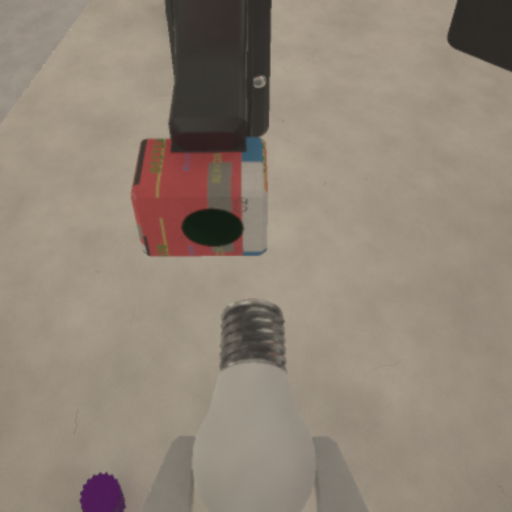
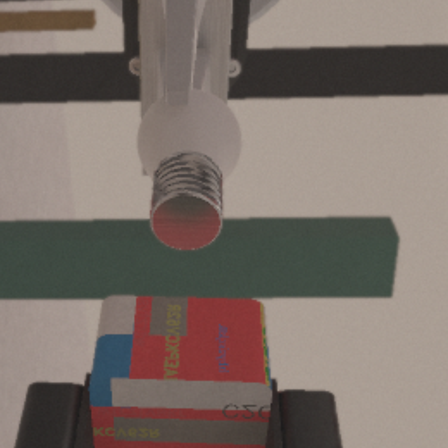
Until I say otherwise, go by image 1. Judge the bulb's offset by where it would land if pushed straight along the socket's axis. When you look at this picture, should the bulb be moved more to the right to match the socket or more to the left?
left
